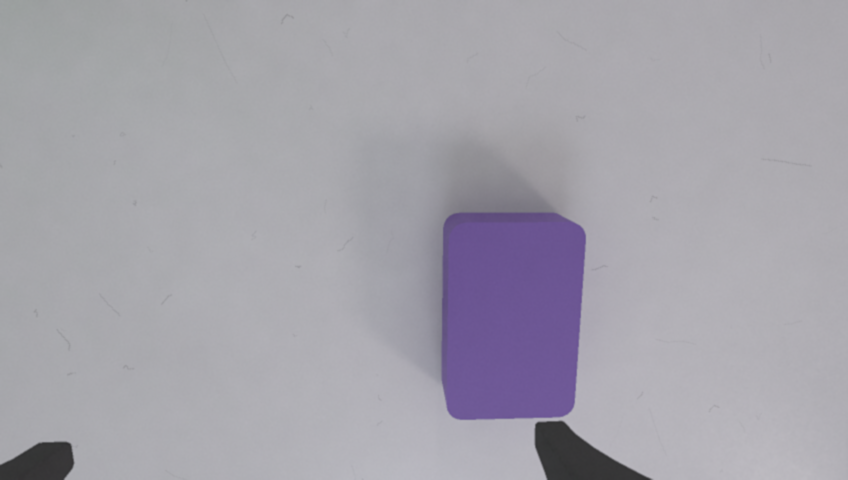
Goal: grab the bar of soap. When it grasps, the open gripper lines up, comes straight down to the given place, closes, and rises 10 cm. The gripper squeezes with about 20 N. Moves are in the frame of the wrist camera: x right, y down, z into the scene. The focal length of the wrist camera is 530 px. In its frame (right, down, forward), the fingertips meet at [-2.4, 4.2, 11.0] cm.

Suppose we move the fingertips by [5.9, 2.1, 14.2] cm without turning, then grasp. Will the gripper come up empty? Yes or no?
No

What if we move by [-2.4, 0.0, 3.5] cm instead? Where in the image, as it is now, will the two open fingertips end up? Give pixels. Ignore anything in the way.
[71, 401] and [422, 388]

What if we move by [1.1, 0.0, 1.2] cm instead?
[157, 432] and [571, 415]

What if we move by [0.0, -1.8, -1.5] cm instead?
[18, 387] and [550, 368]

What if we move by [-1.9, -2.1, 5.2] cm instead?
[123, 316] and [438, 306]
